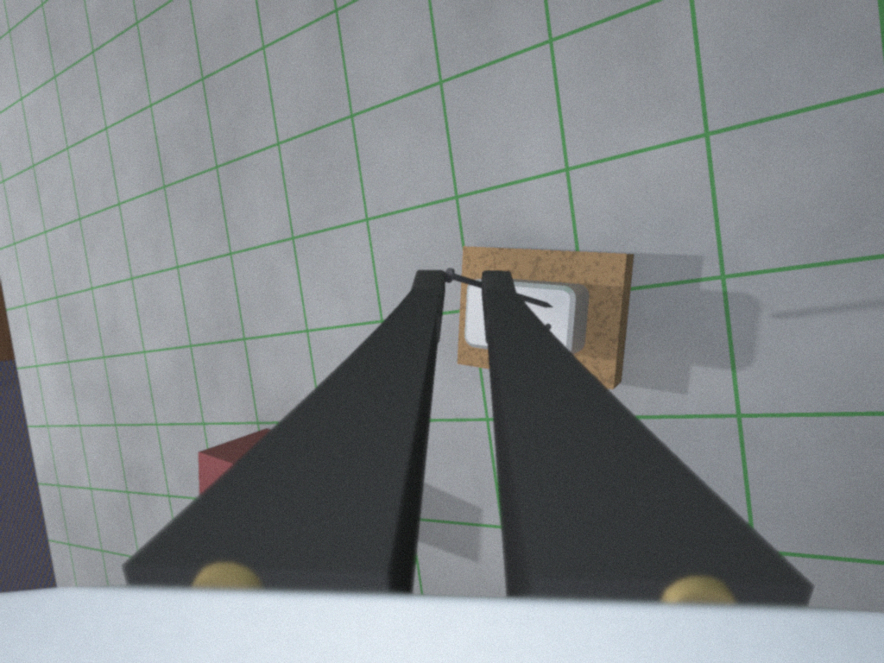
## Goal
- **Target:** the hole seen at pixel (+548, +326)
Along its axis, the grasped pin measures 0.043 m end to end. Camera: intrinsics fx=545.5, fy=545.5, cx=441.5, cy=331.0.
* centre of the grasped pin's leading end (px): [552, 307]
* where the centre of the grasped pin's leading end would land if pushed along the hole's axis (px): [556, 306]
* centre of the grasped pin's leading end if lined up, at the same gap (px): [544, 327]
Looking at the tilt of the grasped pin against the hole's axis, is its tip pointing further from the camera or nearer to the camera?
nearer
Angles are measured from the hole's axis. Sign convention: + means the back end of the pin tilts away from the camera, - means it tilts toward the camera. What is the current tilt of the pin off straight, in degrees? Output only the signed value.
+24
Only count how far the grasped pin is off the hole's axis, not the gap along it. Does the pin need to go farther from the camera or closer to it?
Farther from the camera, by 4.9 mm.
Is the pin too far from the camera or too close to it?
Too close to the camera, by 4.9 mm.
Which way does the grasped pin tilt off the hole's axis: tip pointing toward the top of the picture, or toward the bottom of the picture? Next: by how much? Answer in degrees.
down, 24°
